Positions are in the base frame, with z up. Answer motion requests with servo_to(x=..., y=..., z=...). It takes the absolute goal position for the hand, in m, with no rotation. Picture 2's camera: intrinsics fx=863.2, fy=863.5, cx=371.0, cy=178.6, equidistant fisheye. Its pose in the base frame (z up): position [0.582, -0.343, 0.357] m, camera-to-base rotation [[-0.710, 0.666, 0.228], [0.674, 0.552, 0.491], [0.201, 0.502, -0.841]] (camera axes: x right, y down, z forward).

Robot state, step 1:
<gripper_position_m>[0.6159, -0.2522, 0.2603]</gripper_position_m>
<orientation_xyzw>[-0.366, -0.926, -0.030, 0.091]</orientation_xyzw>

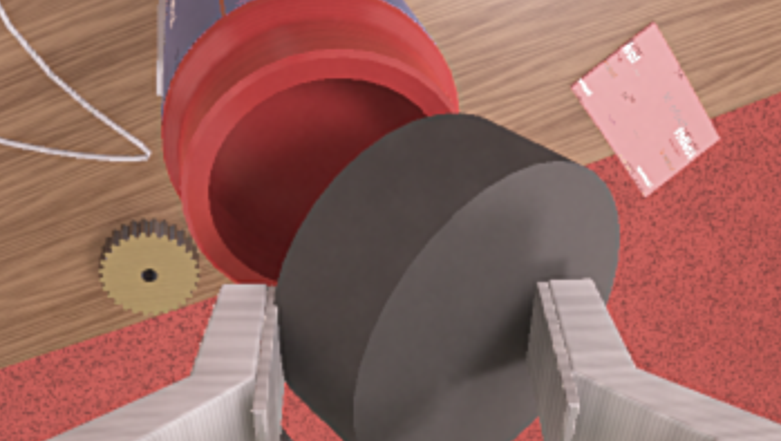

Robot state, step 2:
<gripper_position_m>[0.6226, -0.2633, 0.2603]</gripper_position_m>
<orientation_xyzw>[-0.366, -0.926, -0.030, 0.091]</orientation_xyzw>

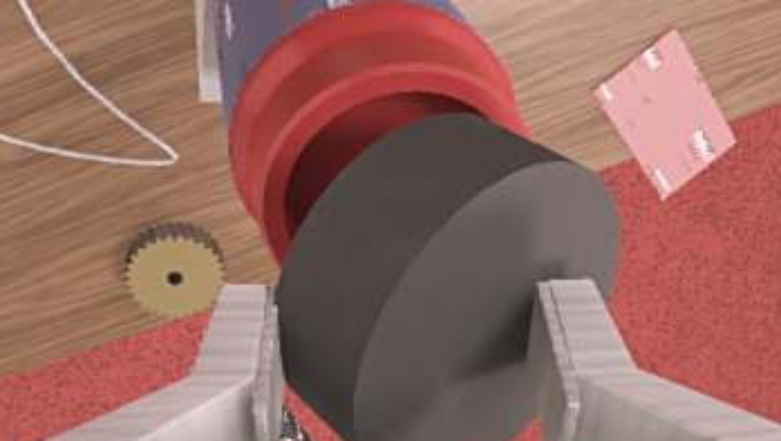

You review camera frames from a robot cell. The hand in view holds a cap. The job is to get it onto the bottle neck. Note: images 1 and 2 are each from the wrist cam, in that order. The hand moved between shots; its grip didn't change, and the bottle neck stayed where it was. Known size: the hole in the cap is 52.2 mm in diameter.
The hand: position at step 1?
[0.6159, -0.2522, 0.2603]
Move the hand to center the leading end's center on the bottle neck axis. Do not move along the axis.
servo_to(x=0.6184, y=-0.2657, z=0.2603)
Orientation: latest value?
[-0.366, -0.926, -0.030, 0.091]
